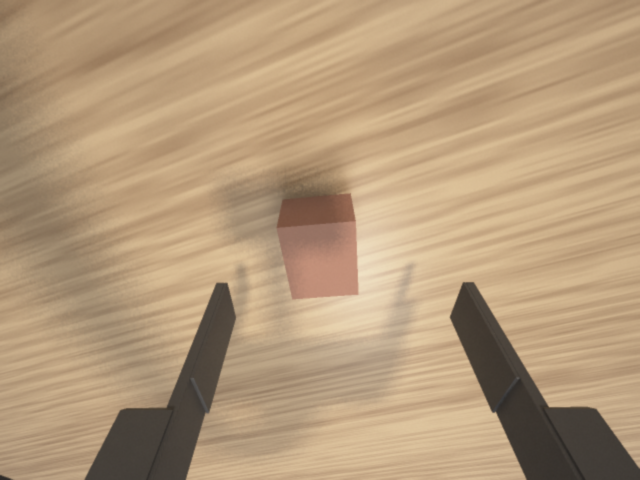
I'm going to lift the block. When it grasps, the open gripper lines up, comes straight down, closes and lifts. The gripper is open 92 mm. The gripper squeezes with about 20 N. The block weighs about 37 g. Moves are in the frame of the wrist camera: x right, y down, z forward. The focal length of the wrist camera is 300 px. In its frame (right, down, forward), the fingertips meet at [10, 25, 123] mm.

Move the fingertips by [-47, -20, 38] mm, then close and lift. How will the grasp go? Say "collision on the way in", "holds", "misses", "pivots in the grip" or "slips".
collision on the way in

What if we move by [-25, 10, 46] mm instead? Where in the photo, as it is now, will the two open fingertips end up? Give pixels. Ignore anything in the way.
[212, 302] and [375, 301]

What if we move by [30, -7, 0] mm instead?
[306, 282] and [528, 282]
